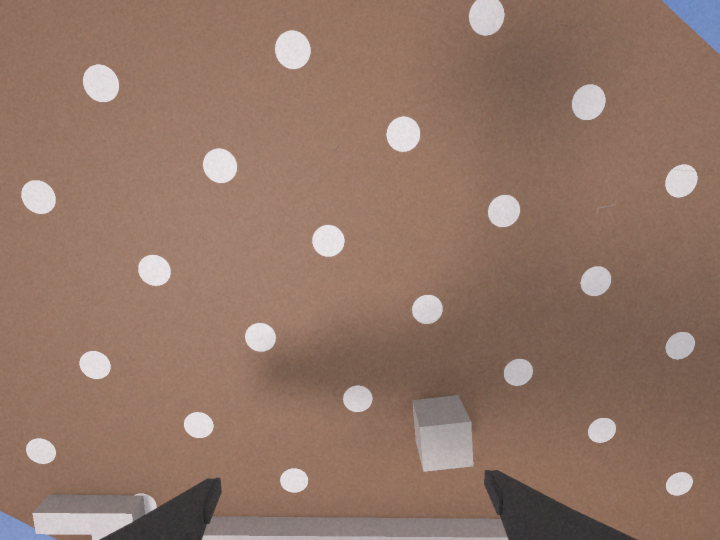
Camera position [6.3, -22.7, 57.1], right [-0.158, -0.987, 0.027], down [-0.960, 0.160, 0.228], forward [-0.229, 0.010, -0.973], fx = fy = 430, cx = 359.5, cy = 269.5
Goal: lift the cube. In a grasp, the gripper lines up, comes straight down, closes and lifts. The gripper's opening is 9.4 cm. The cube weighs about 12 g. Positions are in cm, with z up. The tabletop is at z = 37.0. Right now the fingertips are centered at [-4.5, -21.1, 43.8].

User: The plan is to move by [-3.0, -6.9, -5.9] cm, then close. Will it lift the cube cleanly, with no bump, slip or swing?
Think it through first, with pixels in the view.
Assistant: Open fingertips: [402, 430] and [586, 425]
Their height above the table: 0.8 cm
Way in: clear.
The fingers overlap it by 1.6 cm from their tips.
Width at the pads: 2.3 cm
Once gripped, the pads press on it head-on.
Weight: about 12 g
Center of mass: [441, 431], 0.1 cm horizontally from the middle of where it's gripped
The pads can hold that.
Answer: Yes.
